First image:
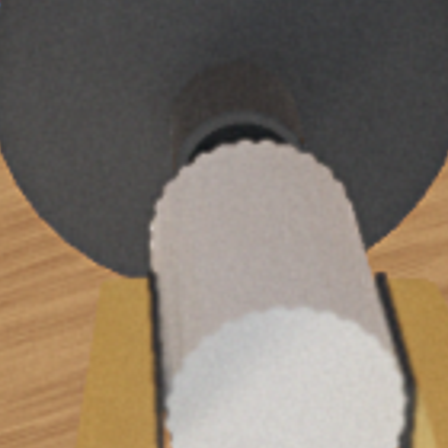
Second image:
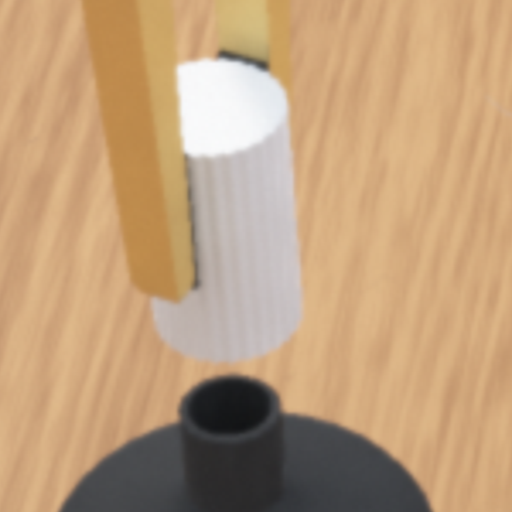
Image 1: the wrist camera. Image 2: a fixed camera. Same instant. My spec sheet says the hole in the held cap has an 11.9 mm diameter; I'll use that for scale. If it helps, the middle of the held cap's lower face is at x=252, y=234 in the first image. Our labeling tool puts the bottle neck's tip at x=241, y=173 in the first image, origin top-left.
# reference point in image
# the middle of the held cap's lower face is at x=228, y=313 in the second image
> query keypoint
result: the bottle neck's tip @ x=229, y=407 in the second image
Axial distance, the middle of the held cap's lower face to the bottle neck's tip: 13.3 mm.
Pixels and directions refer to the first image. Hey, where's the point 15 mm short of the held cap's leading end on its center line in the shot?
x=269, y=326
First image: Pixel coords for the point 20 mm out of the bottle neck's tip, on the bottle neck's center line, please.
x=259, y=283
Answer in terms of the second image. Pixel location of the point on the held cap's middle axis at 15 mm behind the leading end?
x=217, y=201
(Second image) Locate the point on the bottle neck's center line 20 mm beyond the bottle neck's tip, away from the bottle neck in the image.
x=216, y=261
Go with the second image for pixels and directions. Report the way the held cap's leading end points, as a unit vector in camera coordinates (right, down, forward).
[0.04, 0.74, 0.67]
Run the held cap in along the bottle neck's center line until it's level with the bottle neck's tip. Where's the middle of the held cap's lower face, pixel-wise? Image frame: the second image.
x=236, y=408
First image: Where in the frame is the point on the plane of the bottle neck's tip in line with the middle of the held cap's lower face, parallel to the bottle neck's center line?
x=241, y=164
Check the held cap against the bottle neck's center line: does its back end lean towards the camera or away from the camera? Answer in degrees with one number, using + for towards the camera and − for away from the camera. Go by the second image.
1
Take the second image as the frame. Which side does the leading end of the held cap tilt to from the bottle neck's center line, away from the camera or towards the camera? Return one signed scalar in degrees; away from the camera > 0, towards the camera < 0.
1
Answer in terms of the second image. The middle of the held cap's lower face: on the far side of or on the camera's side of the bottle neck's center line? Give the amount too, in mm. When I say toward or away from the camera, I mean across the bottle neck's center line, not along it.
0 mm
